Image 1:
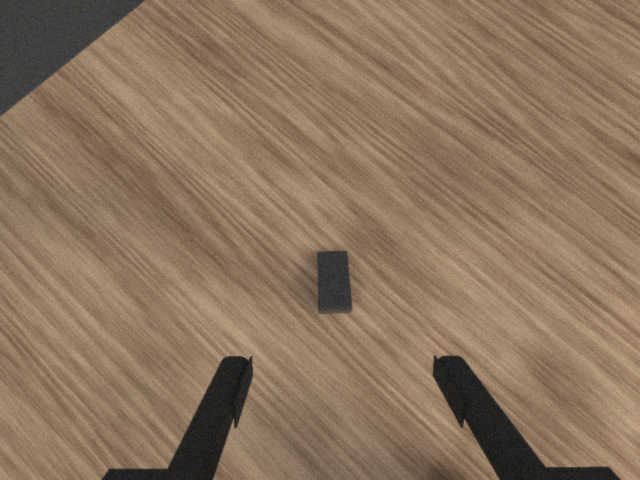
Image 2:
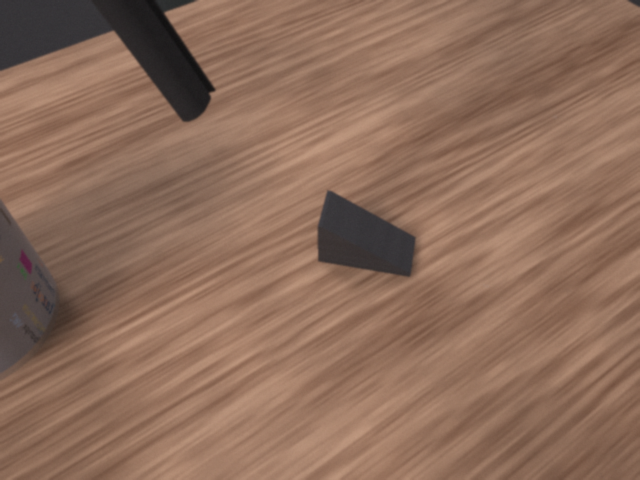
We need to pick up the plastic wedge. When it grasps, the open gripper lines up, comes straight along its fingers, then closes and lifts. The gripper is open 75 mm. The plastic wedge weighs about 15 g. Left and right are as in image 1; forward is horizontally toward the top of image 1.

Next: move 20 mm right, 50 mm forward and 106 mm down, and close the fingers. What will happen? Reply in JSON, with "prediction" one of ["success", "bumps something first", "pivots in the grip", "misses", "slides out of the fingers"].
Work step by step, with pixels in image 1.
Open fingertips: [307, 284] and [414, 284]
Their height above the table: 13 mm
Way in: clear.
The fingers overlap it by 14 mm from their tips.
Width at the pads: 22 mm
Once gripped, the pads press on it head-on.
Weight: about 15 g
Center of mass: [333, 288]
The pads can hold that.
Answer: {"prediction": "success"}
